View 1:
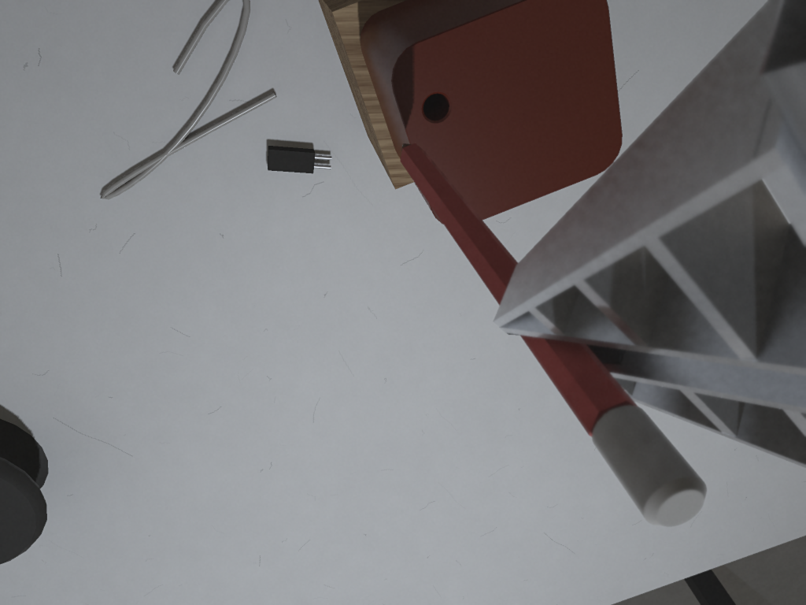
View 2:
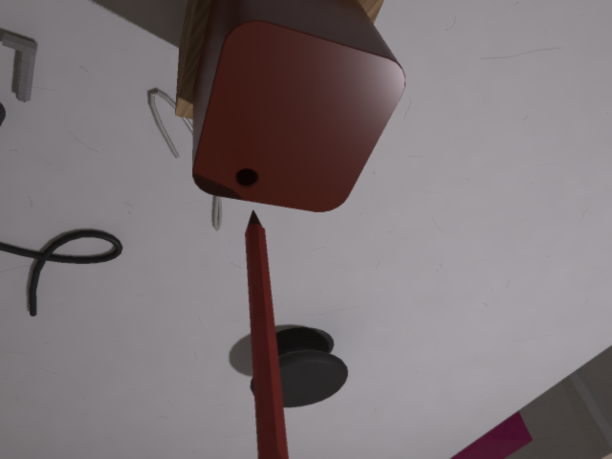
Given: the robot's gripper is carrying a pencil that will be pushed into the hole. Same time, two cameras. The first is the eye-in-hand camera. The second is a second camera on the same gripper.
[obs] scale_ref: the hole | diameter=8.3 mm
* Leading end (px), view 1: (403, 144)
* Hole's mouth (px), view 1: (436, 107)
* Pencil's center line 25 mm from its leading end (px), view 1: (423, 170)
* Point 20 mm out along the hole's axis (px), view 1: (454, 127)
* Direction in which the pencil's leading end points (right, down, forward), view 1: [-0.22, -0.50, 0.84]
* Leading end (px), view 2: (253, 210)
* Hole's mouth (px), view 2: (246, 178)
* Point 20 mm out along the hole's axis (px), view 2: (250, 214)
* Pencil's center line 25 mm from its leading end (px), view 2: (256, 256)
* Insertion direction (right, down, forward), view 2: [-0.16, -0.70, 0.70]
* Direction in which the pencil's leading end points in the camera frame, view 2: [-0.13, -0.68, 0.72]
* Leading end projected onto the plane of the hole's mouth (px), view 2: (252, 206)
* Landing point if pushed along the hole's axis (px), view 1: (402, 142)
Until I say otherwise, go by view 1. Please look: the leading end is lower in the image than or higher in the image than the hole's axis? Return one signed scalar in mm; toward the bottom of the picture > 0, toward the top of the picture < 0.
+10.0
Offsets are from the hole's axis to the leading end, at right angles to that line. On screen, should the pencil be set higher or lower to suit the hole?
higher
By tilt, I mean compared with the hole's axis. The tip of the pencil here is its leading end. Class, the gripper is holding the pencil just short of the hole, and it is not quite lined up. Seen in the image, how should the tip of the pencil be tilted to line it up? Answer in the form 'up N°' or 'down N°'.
up 2°
